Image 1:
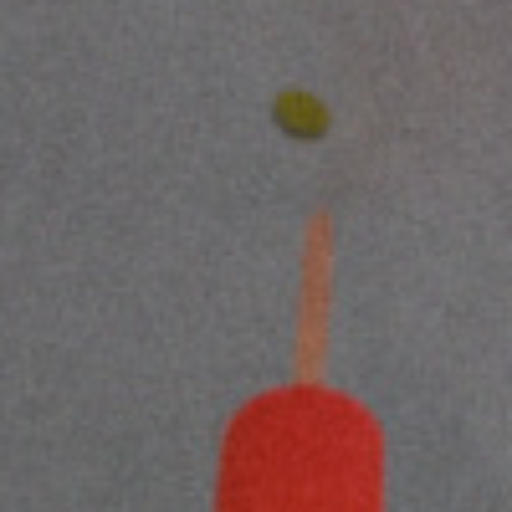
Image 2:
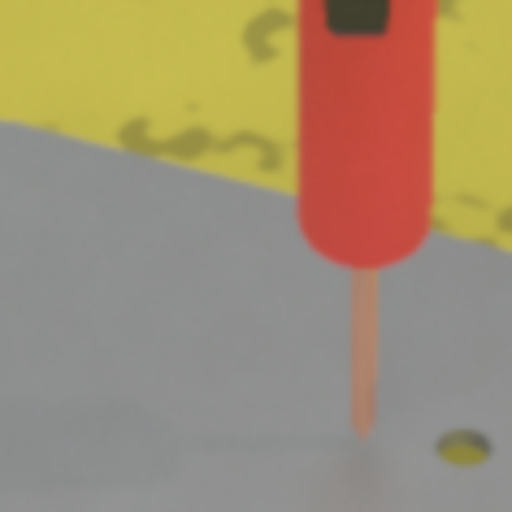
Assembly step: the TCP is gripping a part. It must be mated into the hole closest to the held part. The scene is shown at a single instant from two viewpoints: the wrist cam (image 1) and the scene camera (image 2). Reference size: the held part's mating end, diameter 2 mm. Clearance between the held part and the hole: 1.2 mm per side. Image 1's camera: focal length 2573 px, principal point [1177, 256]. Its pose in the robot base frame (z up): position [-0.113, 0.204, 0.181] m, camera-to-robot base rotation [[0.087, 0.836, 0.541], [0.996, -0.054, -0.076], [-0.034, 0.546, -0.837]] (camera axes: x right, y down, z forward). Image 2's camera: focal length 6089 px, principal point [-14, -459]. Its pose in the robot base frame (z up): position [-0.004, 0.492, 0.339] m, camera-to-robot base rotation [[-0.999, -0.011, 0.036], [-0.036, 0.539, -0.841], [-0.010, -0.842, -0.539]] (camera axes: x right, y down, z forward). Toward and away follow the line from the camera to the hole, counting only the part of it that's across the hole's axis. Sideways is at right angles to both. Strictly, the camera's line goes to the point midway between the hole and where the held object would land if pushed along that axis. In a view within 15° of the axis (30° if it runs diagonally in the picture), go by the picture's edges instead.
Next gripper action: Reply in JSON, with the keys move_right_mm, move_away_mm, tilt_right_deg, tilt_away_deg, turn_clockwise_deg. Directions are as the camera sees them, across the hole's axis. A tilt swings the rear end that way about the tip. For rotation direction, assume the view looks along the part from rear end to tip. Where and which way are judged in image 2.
{"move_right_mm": 7.9, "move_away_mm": -0.2, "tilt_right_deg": 1, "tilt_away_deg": 15, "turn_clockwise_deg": 0}
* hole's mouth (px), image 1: [300, 115]
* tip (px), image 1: [321, 209]
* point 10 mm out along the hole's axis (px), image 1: [254, 187]
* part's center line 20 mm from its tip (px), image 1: [310, 359]
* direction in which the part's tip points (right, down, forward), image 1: [-0.23, -0.53, 0.82]
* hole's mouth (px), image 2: [463, 447]
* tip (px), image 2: [362, 439]
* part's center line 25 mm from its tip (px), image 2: [364, 255]
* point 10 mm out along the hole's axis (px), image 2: [468, 349]
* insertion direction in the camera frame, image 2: [0.01, 0.84, 0.54]
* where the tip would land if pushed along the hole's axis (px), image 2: [362, 441]
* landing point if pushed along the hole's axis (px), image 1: [322, 207]

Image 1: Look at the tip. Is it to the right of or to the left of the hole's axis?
right

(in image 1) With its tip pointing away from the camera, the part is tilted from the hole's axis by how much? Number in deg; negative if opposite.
9.2

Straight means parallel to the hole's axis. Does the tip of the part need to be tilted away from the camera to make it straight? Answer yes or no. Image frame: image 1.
no
